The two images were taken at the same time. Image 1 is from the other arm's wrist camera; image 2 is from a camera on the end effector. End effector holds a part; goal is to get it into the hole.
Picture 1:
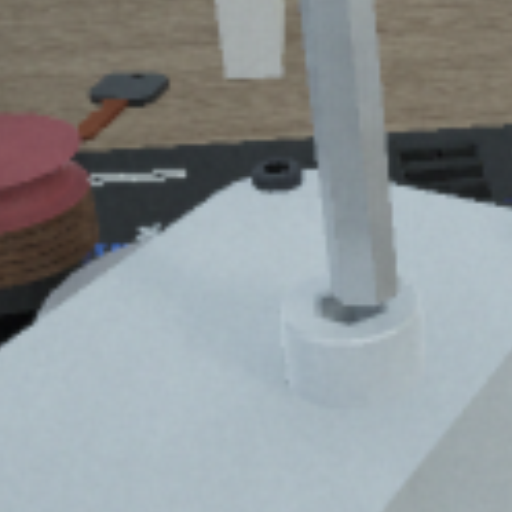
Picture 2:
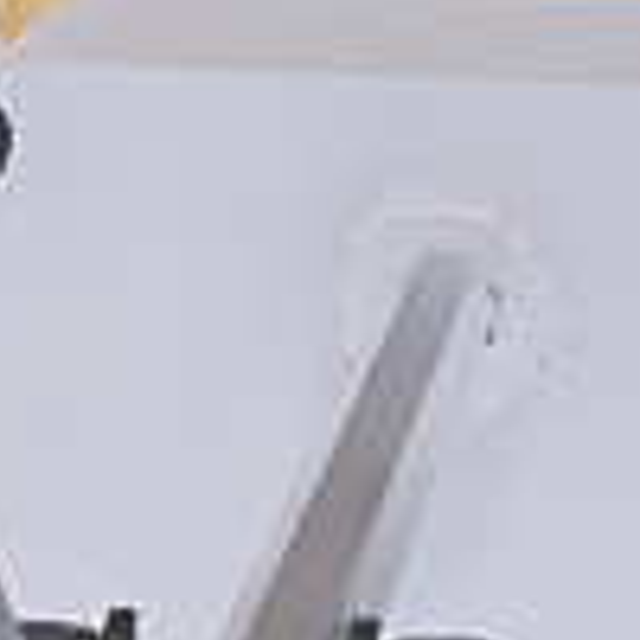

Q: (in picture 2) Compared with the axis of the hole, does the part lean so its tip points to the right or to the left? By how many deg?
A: Right, 5°
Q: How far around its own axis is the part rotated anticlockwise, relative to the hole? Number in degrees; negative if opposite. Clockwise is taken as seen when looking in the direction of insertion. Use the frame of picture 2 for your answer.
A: 20
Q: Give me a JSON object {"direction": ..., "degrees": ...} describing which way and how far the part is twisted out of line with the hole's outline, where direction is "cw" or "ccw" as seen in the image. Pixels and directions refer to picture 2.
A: {"direction": "ccw", "degrees": 20}
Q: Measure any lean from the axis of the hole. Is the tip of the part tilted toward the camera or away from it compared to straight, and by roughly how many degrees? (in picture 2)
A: Toward the camera, 5°
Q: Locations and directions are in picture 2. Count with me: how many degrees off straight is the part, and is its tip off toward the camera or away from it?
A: 5 degrees, toward the camera.
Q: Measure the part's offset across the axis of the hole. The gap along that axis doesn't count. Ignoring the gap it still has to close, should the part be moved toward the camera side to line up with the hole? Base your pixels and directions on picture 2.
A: No
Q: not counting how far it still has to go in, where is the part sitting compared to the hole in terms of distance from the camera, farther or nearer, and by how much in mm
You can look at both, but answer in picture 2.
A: nearer, 2.0 mm
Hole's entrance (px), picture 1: [350, 302]
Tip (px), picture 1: [365, 295]
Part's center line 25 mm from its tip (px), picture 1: [342, 61]
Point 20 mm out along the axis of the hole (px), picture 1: [334, 129]
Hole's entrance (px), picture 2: [443, 315]
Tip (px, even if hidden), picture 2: [445, 293]
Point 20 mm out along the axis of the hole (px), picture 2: [419, 432]
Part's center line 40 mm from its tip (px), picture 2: [309, 614]
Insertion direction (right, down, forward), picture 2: [0.07, -0.20, 0.98]
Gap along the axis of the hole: 1.5 mm
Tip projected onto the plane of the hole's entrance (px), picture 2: [446, 286]
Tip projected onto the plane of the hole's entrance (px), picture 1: [366, 307]
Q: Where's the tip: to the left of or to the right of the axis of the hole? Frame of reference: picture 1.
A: Right
